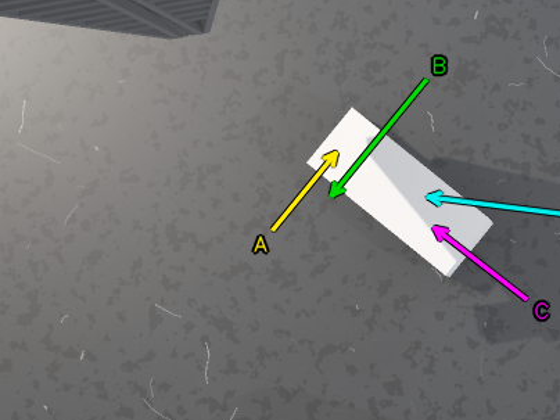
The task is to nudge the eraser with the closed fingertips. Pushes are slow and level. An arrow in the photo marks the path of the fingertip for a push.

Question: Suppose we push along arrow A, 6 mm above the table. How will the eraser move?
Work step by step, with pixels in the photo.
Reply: The push goes from (273, 229) to (335, 153).
In the photo, it goes mostly up.
The center of mass is at (401, 193).
The push's line passes left of the center of mass.
Pushing up, left of the center of mass, turns it clockwise.
Answer: It slides, and turns clockwise by about 25° (seen from above).
